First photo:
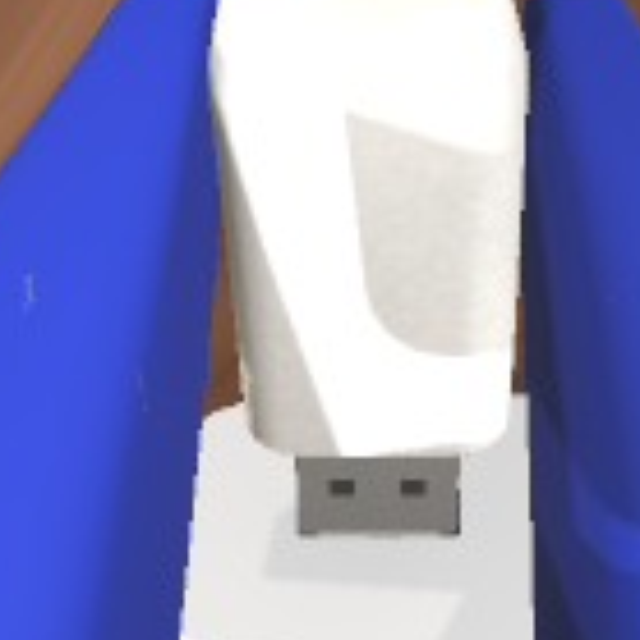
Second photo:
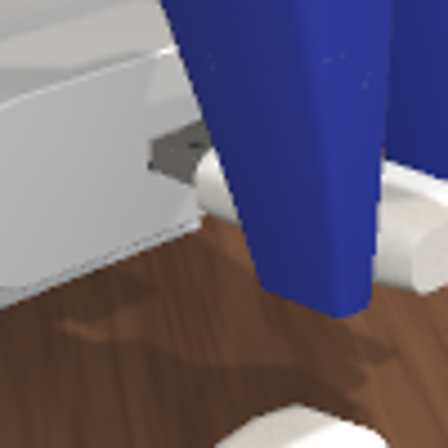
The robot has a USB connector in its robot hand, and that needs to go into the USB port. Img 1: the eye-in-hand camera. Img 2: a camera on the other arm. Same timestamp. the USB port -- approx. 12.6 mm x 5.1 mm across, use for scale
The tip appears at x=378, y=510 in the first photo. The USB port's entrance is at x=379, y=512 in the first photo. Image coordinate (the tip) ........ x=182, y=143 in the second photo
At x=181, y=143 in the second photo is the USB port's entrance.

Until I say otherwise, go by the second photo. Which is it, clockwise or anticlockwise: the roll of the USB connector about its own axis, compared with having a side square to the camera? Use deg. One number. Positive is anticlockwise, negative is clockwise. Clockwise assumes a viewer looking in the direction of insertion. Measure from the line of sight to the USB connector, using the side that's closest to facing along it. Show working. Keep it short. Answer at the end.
Across its tip, its midline runs from x=182, y=128 to x=183, y=158
Square to the camera, that would run from x=188, y=128 to x=176, y=159
So it's rolled about 31° anticlockwise
Answer: 31
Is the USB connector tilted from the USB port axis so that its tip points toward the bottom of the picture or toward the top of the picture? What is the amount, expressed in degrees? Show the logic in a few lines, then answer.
Tip at x=182, y=143
30 mm back along its center line: x=340, y=205
If it were straight, that would be at x=340, y=205
The difference has a component of 0.0 px toward the bottom of the picture
At about 7.8 px/mm, that's 0.0 / 7.8 = 0.0 mm
Its rear end leans asin(0.0 / 30) = 0° that way
Answer: 0 degrees
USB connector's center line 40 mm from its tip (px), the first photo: x=368, y=99
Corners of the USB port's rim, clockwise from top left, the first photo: x=299, y=486, x=460, y=486, x=461, y=537, x=295, y=537
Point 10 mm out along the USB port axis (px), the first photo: x=377, y=429
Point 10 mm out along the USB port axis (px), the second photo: x=231, y=162
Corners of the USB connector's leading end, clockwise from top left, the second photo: x=150, y=140, x=213, y=117, x=214, y=147, x=151, y=170
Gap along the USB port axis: 0.2 mm
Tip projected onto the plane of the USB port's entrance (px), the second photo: x=182, y=143
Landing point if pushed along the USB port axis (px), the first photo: x=378, y=511
